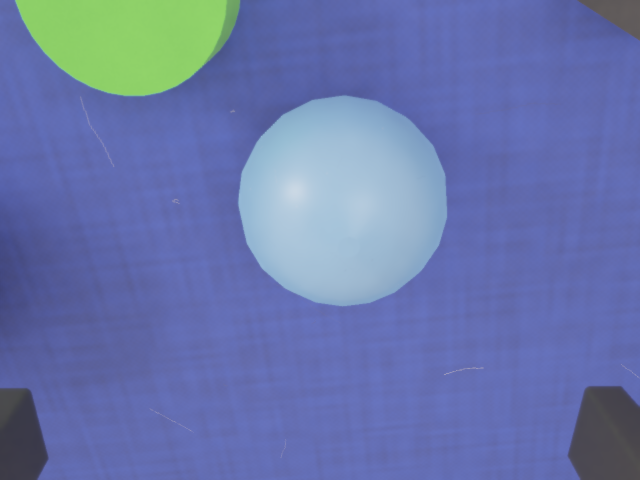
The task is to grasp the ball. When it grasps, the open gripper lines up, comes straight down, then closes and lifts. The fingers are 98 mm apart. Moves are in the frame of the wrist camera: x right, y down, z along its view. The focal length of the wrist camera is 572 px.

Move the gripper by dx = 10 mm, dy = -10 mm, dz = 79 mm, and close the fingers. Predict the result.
It slips out as the fingers close.

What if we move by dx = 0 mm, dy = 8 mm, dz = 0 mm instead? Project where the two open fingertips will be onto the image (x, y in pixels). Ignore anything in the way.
[40, 470] and [575, 467]

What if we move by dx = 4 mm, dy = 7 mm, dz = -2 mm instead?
[55, 467] and [602, 463]
